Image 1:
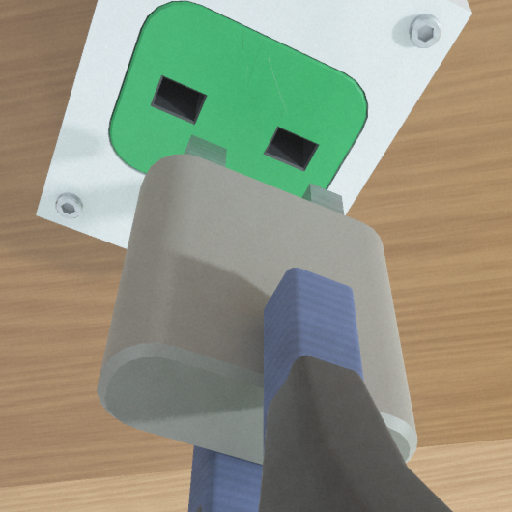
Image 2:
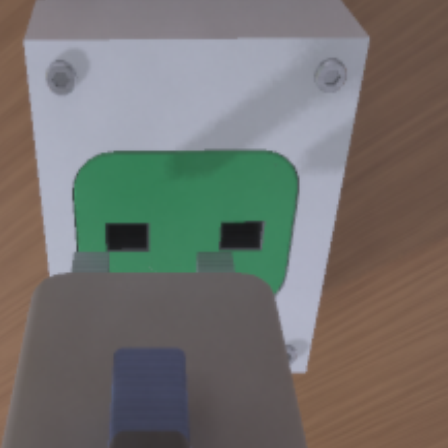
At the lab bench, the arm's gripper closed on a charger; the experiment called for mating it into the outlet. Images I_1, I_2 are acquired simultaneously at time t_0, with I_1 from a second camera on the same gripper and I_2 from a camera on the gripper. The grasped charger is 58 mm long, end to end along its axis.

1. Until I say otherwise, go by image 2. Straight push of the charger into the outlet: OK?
No. Move the charger 6 mm right and 2 mm farther from the camera. Then slide it straight in.
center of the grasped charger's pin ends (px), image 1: [264, 174]
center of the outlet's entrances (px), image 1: [236, 125]
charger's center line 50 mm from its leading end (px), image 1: [263, 381]
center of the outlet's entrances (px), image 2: [184, 236]
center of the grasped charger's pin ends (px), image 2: [152, 260]
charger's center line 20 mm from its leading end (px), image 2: [153, 325]
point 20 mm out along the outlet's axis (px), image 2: [191, 294]
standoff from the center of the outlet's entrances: 10 mm
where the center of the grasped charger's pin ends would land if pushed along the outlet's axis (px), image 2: [151, 232]
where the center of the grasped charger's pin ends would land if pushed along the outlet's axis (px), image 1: [266, 144]
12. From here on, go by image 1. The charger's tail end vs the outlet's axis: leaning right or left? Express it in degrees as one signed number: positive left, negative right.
-1
